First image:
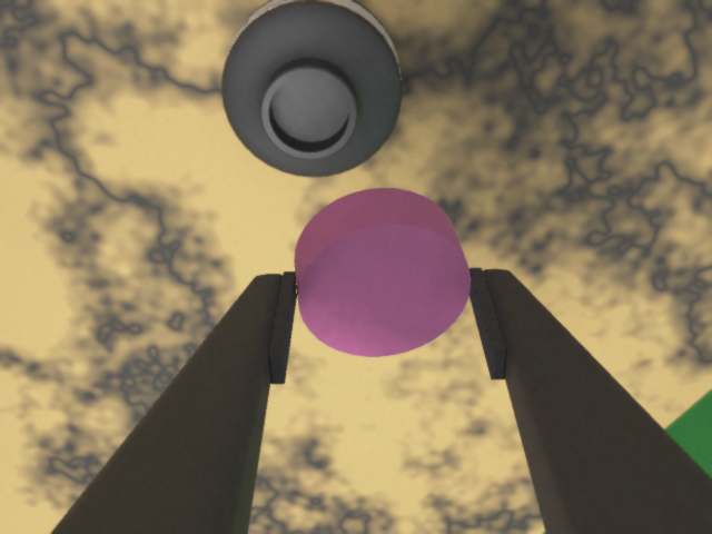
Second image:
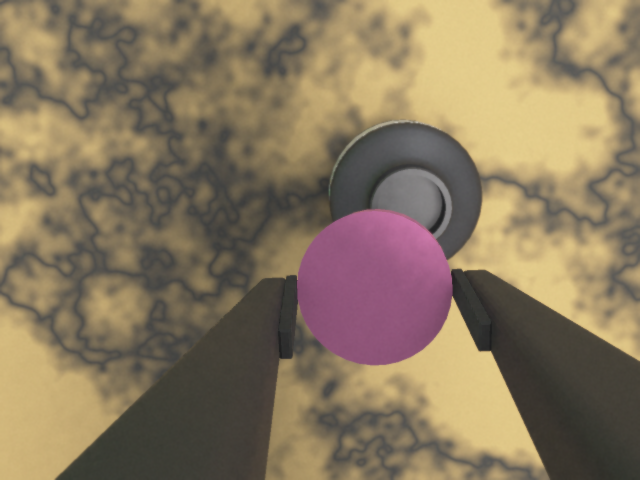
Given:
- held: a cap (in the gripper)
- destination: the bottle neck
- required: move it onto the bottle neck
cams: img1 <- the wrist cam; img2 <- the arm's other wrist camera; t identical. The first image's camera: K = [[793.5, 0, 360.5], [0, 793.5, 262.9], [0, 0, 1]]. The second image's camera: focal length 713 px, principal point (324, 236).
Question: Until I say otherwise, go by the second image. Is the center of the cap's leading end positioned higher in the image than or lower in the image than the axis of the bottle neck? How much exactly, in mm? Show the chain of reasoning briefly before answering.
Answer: Leading end at (376, 281), bottle neck at (411, 208)
Gap along the axis ≈ 87.6 mm
Pushed straight on, it lands at (359, 212)
Its miss has a component of 3.8 px down in the image
Scale that way ≈ 2.75 px/mm
Offset = 3.8 / 2.75 = 1.4 mm
Final answer: 1.4 mm lower

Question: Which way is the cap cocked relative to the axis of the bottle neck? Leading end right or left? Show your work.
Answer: Leading end at (376, 281)
10 mm back along its center line: (374, 287)
If it were straight, that would be at (379, 293)
The difference has a component of 5.5 px left
At about 4.47 px/mm, that's 5.5 / 4.47 = 1.2 mm
Its back end leans asin(1.2 / 10) = 7° that way, so its leading end points right
Final answer: right

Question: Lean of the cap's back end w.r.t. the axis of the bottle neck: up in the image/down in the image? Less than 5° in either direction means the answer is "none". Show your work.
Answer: Leading end at (376, 281)
10 mm back along its center line: (374, 287)
If it were straight, that would be at (379, 293)
The difference has a component of 6.2 px up in the image
At about 4.29 px/mm, that's 6.2 / 4.29 = 1.4 mm
Its back end leans asin(1.4 / 10) = 8° that way, so its leading end points down in the image
Final answer: up

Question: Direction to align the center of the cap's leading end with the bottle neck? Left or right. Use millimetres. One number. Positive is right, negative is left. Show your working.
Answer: Leading end at (376, 281), bottle neck at (411, 208)
Gap along the axis ≈ 87.6 mm
Pushed straight on, it lands at (359, 212)
Its miss has a component of 51.8 px left
Scale that way ≈ 2.8 px/mm
Offset = 51.8 / 2.8 = 18.5 mm
Final answer: 18.5
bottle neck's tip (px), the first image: (308, 115)
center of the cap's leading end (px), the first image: (376, 256)
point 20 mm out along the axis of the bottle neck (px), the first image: (305, 139)
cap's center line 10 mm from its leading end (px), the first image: (383, 287)
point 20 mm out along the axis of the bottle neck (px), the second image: (418, 219)
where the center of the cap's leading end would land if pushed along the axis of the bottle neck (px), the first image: (369, 111)

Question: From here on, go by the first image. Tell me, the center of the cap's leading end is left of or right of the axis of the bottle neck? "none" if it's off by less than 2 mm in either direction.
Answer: right
